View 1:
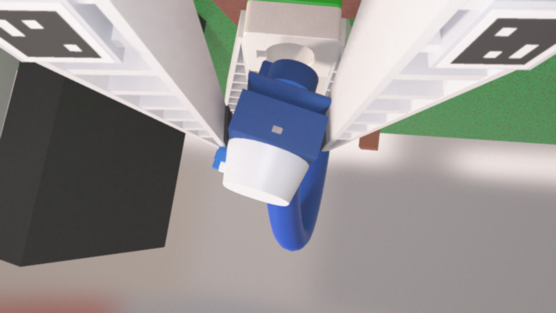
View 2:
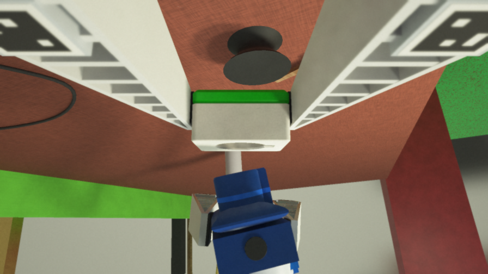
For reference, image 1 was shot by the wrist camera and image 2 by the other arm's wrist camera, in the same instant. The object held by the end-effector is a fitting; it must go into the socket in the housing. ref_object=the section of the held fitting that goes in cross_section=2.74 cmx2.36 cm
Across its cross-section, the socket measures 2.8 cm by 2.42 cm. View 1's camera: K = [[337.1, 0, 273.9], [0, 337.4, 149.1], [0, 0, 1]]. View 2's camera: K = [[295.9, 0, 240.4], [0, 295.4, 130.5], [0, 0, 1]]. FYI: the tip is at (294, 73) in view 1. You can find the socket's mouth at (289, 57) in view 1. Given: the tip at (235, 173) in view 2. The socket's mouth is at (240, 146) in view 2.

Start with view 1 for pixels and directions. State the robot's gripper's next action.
Tilt the fitting's rear end 11.9° right, pivoting on its tip. Roll it 5.6° counterclockwise, as seen from its rear end. Shift the fitting 3.0 mm left and 8.7 mm away from the camera. Then push it straight in.
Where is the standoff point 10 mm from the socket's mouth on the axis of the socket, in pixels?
(288, 75)
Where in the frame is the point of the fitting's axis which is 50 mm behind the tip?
(262, 173)
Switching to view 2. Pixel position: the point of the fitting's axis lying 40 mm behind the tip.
(251, 252)
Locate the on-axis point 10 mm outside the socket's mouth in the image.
(240, 166)
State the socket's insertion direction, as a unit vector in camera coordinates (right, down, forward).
[0.00, -0.98, 0.19]
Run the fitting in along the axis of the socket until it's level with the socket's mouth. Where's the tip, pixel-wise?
(235, 148)
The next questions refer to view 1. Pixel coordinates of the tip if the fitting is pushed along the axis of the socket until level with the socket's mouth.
(296, 48)
